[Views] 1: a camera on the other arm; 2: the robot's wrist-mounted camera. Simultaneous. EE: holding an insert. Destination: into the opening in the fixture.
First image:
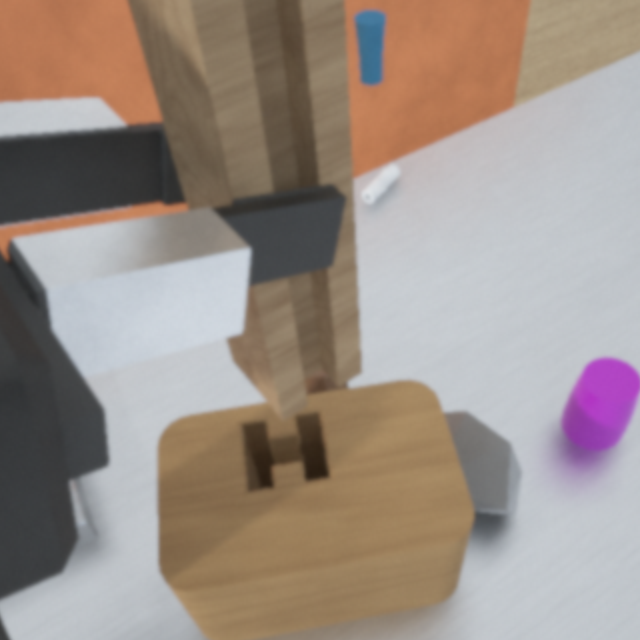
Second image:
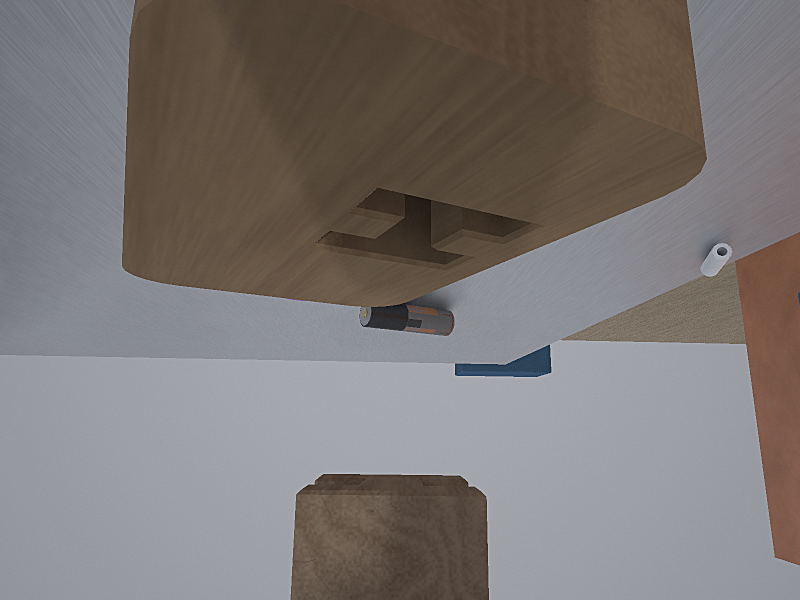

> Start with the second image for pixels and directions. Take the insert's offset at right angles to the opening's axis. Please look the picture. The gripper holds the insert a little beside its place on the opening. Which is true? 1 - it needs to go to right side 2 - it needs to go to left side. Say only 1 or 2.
1
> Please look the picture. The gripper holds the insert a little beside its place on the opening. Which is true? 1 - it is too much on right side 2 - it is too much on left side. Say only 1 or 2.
2
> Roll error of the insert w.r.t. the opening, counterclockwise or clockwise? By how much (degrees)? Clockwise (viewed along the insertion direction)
26 degrees counterclockwise
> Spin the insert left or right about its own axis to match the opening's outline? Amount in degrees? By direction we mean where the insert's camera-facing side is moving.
26 degrees right
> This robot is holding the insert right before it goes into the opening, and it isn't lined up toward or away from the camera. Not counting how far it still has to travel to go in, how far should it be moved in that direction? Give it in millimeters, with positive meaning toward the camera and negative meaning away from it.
+7.5 mm
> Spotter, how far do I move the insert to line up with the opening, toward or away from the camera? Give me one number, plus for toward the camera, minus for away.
+7.5 mm
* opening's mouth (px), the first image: x=284, y=448
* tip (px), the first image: x=297, y=368
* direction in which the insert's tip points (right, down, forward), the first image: [0.03, 0.58, 0.82]
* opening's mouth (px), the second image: x=418, y=237
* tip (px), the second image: x=391, y=481
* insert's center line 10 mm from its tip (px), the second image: x=390, y=547
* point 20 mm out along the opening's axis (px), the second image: x=418, y=358
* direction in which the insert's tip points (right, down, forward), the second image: [0.01, -0.97, 0.23]
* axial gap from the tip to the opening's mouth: 39.2 mm
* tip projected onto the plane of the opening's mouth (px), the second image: x=395, y=251
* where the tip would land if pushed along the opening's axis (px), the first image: x=310, y=444
